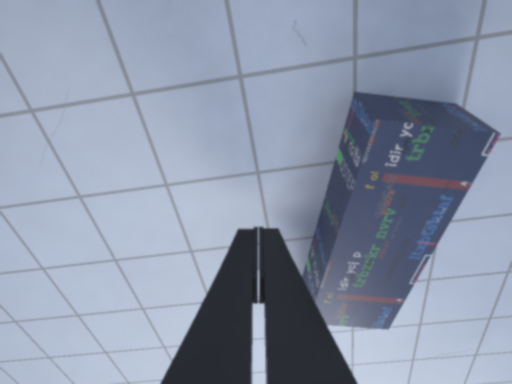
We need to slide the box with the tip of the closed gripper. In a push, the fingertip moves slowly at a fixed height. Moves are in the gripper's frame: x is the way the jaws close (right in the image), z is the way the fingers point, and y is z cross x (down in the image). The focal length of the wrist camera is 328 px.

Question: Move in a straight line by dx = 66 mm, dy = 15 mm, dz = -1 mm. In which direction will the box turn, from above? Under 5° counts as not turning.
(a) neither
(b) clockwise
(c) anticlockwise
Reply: c

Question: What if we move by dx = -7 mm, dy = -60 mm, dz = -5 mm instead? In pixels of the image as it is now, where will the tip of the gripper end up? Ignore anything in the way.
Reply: (228, 69)
